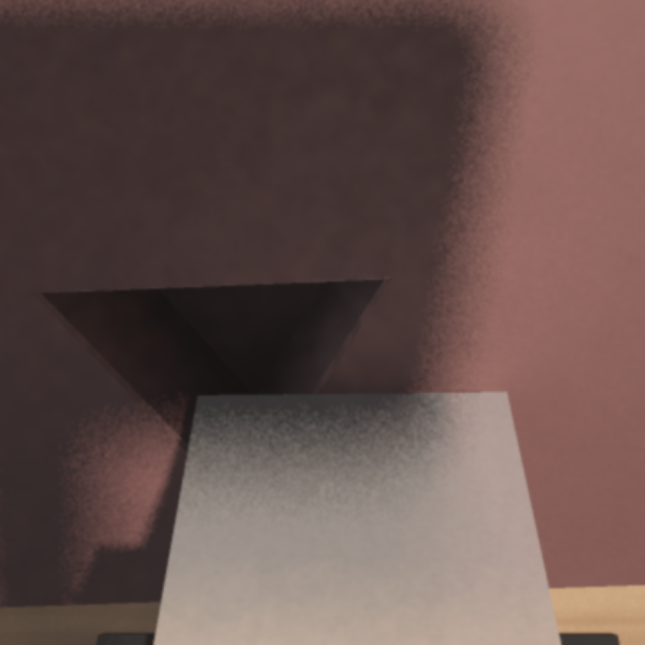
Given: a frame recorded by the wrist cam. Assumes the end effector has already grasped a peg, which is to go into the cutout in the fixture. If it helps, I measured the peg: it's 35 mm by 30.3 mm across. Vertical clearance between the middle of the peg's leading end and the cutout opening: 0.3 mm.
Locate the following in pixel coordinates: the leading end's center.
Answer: [352, 459]
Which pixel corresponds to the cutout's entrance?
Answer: [222, 367]
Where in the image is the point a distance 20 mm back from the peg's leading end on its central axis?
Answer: [355, 600]
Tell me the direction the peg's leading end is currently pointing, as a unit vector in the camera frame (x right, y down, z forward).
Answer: [-0.02, -0.51, 0.86]
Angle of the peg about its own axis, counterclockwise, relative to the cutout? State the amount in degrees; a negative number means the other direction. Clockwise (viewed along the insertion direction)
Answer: -3
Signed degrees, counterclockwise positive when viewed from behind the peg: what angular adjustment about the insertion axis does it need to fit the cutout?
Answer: +3
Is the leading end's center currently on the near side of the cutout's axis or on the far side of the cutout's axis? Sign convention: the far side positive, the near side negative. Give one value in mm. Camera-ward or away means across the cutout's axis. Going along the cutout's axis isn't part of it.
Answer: 12
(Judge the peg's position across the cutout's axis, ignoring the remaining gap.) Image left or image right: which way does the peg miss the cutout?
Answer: Image right
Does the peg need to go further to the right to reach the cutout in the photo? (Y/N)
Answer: N
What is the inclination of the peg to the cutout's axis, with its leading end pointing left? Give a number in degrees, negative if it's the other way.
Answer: 1
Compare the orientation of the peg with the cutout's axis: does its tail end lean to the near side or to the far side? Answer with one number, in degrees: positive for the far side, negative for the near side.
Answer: 0
